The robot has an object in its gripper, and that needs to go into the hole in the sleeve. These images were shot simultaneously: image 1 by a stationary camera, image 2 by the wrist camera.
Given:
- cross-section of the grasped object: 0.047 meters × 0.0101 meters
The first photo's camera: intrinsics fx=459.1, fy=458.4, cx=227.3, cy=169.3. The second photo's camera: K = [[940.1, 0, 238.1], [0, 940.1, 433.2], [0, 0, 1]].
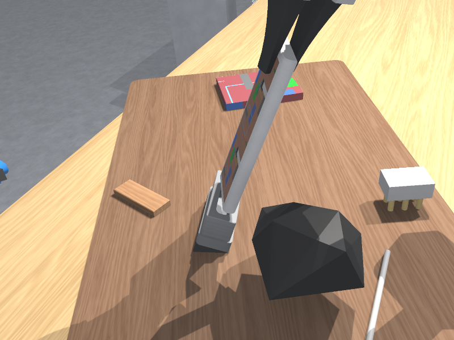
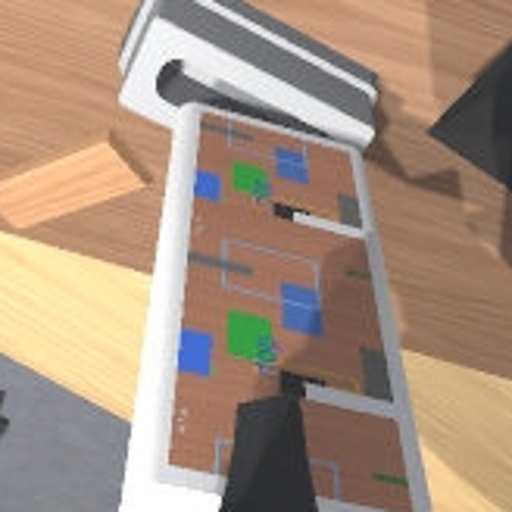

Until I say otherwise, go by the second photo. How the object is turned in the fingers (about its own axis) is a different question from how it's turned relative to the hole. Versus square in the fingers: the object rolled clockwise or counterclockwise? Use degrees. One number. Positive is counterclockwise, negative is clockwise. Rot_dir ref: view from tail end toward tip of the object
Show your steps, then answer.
Across its tip, its midline runs from (180,117) to (355,166)
Square in the fingers, that would run from (182,164) to (360,118)
So it's rolled about 32° clockwise
Final answer: -32
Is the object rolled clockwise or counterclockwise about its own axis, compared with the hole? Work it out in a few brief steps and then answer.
Across its tip, its midline runs from (180,117) to (355,166)
Matched to the hole, that would run from (187,100) to (348,181)
So it's rolled about 11° counterclockwise
Final answer: Counterclockwise
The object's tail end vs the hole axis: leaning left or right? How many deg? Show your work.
Tip at (269,142)
50 mm back along its center line: (273,248)
If it were straight, that would be at (270,258)
The difference has a component of 3.2 px right
At about 4.86 px/mm, that's 3.2 / 4.86 = 0.7 mm
Its tail end leans asin(0.7 / 50) = 1° that way, so its tip points left
Final answer: Right, 1 degree
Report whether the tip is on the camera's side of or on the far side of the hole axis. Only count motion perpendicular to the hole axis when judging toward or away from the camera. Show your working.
The second photo: tip at (269,142), hole at (247,117)
The first photo: tip at (226,193), hole at (226,194)
Let g be the gap along the axis, d the offset away from the second photo's camera, and s the offset to the right in the second photo
s ≈ 5.5 mm
In the second photo it looks 5.5 mm out along the axis: 0.44 g + 0.9 d - 0.02 s = 5.5
In the first photo it looks 0.9 mm out along the axis: 0.77 g - 0.33 d - 0.54 s = 0.9
Solving: g = 6.4 mm, d = 3.1 mm
Final answer: Far side
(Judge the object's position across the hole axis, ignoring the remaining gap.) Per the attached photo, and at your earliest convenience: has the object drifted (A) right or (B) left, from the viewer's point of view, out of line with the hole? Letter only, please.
A
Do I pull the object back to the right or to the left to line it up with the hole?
left
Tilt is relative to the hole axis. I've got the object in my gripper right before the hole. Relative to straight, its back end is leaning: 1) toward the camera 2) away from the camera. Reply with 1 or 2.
1
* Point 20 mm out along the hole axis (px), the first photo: (232,176)
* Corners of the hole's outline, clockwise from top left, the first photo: (223,175), (236,179), (229,216), (215,212)
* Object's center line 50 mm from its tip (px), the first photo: (246,144)
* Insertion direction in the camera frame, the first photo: [-0.24, 0.77, 0.59]
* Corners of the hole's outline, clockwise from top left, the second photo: (168,52), (343,141), (320,177), (149,93)
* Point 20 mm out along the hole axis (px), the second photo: (246,157)
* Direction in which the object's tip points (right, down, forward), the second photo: [0.01, -0.67, 0.74]
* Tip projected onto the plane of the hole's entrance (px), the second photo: (269,129)
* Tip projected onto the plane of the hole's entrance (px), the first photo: (225,199)
